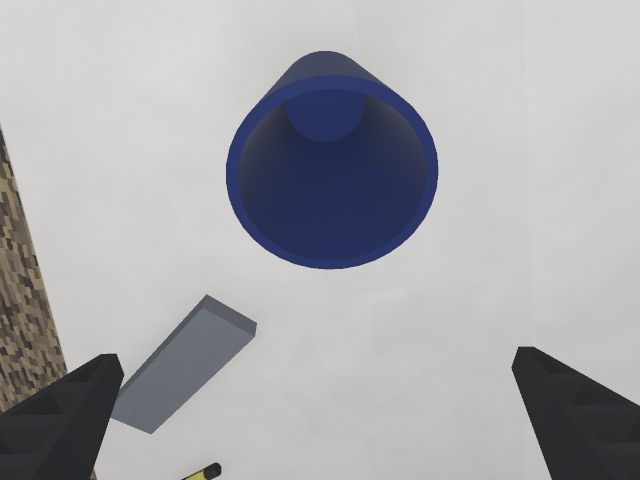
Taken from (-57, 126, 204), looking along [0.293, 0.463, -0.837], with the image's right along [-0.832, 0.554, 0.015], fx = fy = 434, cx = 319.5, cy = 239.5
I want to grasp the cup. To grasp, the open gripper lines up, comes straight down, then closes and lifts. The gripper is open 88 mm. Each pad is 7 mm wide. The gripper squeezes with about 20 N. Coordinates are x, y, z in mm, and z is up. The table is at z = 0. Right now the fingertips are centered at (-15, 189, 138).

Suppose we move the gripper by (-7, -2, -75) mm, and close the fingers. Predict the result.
It's held firmly, and lifts cleanly.

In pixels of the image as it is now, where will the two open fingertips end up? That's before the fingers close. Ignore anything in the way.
(207, 189) and (451, 185)

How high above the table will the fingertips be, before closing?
63 mm

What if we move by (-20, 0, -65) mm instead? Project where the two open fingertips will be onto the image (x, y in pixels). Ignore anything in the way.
(233, 188) and (495, 184)

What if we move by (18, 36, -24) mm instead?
(194, 389) and (470, 384)

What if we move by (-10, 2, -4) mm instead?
(164, 338) and (551, 331)

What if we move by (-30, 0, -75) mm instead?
(260, 160) and (512, 157)
